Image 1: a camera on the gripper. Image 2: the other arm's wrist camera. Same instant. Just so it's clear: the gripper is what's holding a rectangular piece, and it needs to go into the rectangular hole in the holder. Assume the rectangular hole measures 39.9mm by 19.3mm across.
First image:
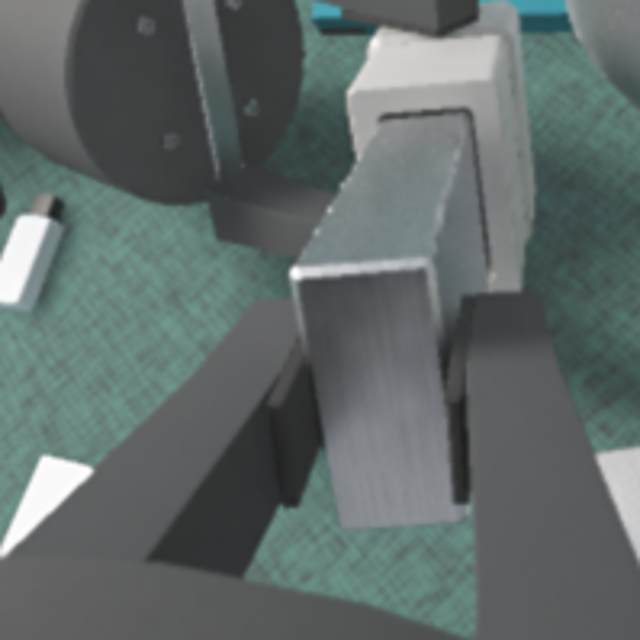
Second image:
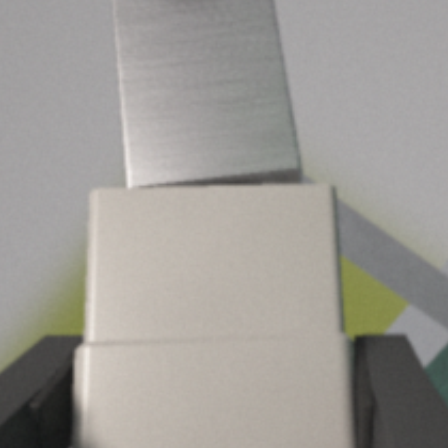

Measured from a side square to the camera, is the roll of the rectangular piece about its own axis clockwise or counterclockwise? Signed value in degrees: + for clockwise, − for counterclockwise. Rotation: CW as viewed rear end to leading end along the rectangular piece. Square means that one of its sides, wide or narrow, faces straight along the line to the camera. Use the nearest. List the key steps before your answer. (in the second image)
Across its leading end, its midline runs from [138, 208] to [298, 189]
Square to the camera, that would run from [137, 207] to [298, 190]
So it's rolled about 2° clockwise
Final answer: 2
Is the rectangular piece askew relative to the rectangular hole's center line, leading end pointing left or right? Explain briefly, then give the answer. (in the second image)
Leading end at [219, 198]
50 mm back along its center line: [196, 18]
If it were straight, that would be at [216, 12]
The difference has a component of 20.8 px left
At about 4.07 px/mm, that's 20.8 / 4.07 = 5.1 mm
Its rear end leans asin(5.1 / 50) = 6° that way, so its leading end points right
Final answer: Right
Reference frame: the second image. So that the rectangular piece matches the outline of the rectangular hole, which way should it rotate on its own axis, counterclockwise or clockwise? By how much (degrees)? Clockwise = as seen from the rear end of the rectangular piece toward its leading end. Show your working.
Across its leading end, its midline runs from [138, 208] to [298, 189]
Matched to the rectangular hole, that would run from [138, 208] to [298, 189]
So it's rolled about 0°
Final answer: 0 deg
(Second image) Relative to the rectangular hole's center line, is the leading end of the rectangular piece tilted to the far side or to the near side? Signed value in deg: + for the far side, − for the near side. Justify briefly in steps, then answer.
Leading end at [219, 198]
50 mm back along its center line: [196, 18]
If it were straight, that would be at [216, 12]
The difference has a component of 6.7 px to the far side
At about 2.67 px/mm, that's 6.7 / 2.67 = 2.5 mm
Its rear end leans asin(2.5 / 50) = 3° that way, so its leading end points to the near side
Final answer: -3
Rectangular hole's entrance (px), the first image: [437, 201]
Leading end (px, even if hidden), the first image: [436, 208]
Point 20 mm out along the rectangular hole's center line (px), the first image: [425, 245]
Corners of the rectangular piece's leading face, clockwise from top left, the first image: [384, 123], [465, 116], [484, 288], [408, 294]
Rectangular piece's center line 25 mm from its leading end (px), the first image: [424, 252]
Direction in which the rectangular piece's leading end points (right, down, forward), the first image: [0.02, -0.35, 0.94]
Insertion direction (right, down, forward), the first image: [0.06, -0.45, 0.89]
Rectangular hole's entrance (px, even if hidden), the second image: [220, 212]
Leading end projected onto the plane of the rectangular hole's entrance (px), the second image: [219, 213]
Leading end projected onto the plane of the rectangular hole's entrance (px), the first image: [438, 201]
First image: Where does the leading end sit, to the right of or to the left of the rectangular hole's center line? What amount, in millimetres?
0.1 mm right
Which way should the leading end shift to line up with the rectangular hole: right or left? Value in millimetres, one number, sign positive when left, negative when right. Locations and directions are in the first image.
0.1
